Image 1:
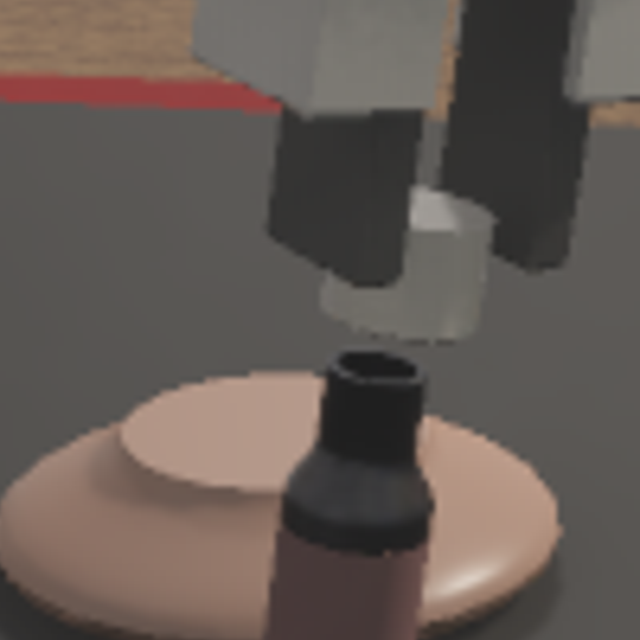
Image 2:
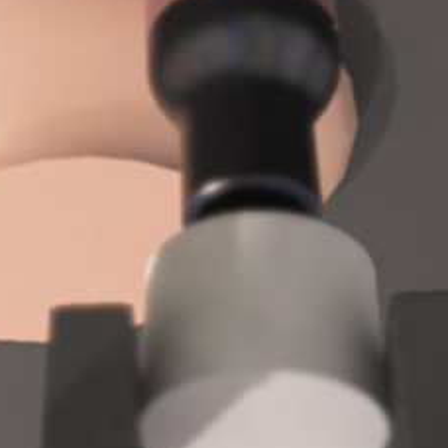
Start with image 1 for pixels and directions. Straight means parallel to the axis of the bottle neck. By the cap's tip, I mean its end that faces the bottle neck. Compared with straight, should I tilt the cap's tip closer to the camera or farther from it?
Farther from the camera.
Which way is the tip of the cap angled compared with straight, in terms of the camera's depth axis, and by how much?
Toward the camera, 2°
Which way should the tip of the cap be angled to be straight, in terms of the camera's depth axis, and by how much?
Away from the camera, 2°
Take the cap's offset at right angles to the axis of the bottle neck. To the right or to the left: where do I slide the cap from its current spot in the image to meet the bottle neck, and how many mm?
To the left, 1.6 mm
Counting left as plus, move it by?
1.6 mm
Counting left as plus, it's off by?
-1.6 mm
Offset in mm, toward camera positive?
2.5 mm
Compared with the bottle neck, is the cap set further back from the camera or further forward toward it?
Further forward
